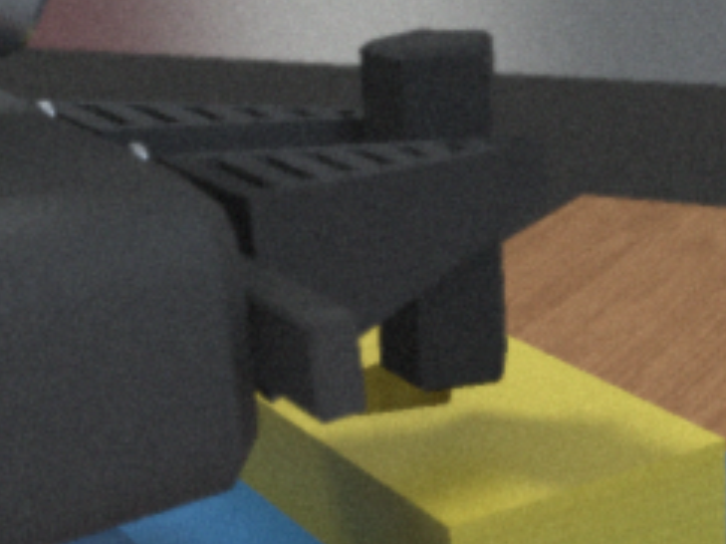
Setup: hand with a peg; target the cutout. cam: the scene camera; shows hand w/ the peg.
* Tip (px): (449, 371)
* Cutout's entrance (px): (391, 388)
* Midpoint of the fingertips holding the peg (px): (492, 151)
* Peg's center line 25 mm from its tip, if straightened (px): (440, 213)
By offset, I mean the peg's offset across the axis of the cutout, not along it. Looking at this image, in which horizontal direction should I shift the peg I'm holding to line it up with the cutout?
To the left.
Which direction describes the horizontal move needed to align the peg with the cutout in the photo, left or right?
Left
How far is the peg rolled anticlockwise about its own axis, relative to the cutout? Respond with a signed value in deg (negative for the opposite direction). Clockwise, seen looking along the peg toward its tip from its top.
0
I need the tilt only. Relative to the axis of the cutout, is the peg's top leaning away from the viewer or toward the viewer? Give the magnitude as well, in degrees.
0°
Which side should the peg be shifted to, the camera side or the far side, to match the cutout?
The far side, 17.5 mm.
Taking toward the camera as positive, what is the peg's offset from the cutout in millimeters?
17.5 mm
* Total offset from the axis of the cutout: 19.8 mm
